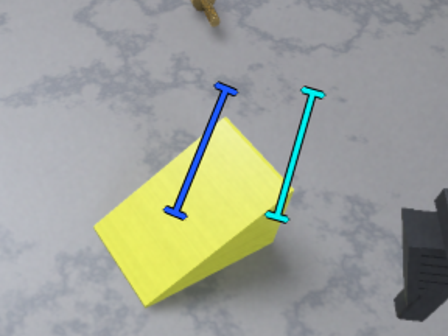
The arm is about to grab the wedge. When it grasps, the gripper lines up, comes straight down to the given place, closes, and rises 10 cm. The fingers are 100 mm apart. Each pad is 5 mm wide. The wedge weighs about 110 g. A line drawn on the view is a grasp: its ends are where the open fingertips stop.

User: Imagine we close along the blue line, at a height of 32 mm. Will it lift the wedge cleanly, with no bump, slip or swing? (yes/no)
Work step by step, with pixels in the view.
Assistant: Open fingertips: [175, 212] and [226, 88]
Way in: clear.
The fingers overlap it by 11 mm from their tips.
They meet a corner or a slope.
That's too steep for friction to hold.
Answer: no
